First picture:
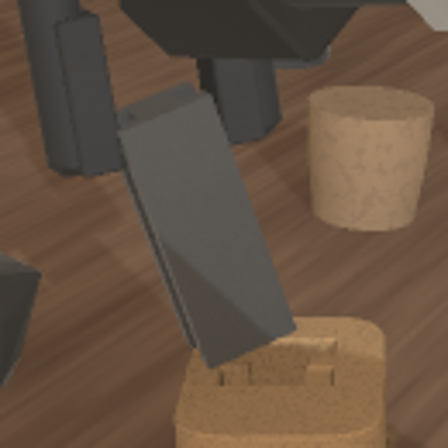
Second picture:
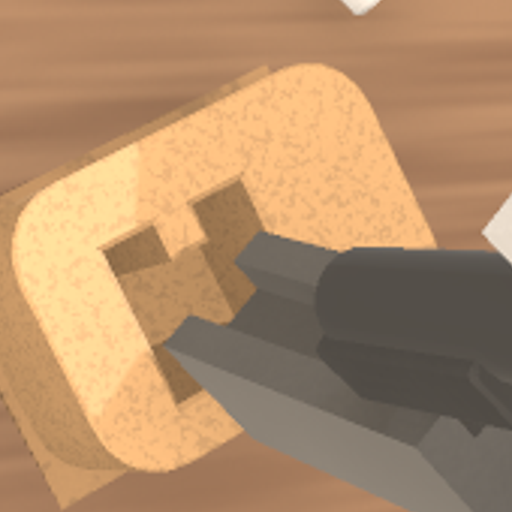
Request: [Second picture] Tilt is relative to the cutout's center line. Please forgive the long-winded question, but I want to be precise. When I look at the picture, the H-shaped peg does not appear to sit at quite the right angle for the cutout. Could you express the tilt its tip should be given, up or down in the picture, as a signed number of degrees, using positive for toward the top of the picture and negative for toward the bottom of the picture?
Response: -16°
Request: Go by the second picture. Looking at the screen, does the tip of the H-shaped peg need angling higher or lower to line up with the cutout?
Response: Lower
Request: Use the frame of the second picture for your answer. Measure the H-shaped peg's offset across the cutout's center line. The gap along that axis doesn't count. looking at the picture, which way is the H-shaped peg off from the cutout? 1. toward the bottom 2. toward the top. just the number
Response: 1
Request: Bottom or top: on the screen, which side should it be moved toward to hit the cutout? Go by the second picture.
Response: top
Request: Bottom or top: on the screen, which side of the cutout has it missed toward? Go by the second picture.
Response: bottom
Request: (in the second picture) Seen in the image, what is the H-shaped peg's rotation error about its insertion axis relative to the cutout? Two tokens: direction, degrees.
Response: anticlockwise 22
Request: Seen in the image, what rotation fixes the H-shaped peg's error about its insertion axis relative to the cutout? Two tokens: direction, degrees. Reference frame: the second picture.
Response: clockwise 22
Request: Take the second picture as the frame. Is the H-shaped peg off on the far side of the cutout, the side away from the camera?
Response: Yes
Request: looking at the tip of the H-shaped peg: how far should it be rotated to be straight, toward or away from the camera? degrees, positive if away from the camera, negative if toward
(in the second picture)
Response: +6°
